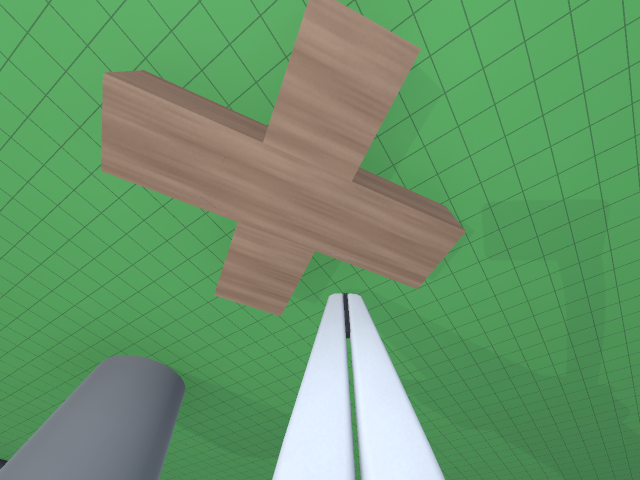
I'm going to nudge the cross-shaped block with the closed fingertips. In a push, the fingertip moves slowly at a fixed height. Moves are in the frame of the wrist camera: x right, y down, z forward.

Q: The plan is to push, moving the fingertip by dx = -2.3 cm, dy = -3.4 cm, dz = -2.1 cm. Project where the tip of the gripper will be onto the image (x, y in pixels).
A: (287, 216)

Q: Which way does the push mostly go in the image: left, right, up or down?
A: up

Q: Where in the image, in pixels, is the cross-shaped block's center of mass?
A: (294, 190)

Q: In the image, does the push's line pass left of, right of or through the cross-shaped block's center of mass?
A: Left of it

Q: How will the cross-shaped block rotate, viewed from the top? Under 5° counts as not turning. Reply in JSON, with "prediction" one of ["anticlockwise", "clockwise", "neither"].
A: {"prediction": "clockwise"}

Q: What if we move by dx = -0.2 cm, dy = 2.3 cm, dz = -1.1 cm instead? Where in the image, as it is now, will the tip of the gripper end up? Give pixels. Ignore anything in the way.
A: (342, 358)

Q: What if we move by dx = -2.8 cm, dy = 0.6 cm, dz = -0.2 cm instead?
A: (280, 311)

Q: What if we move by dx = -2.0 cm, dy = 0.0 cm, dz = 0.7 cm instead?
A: (301, 293)

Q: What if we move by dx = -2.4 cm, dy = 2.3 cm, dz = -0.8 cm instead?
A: (289, 355)
